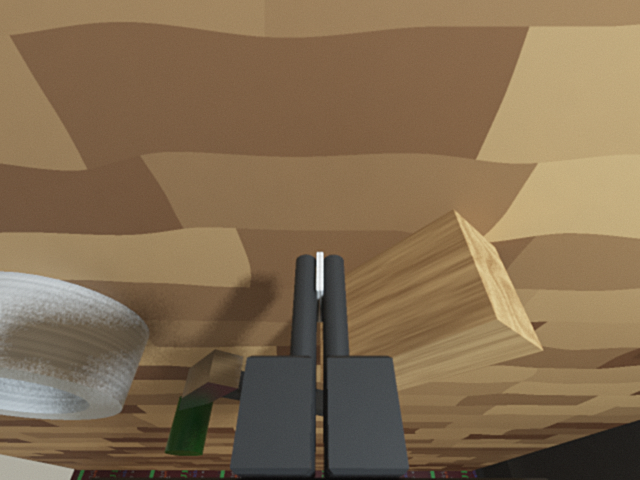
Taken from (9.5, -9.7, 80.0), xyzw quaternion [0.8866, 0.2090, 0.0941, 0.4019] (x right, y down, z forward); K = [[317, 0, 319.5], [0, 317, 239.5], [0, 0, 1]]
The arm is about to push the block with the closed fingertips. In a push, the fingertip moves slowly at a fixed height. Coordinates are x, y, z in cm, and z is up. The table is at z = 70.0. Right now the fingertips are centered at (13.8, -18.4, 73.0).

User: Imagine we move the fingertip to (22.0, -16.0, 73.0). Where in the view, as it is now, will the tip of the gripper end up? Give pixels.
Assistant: (524, 291)

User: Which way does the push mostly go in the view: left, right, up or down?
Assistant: right

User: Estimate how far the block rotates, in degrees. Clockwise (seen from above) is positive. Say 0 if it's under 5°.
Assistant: 39

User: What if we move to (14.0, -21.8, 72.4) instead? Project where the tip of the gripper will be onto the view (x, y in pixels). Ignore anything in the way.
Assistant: (291, 299)

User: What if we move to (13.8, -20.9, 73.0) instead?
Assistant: (294, 300)
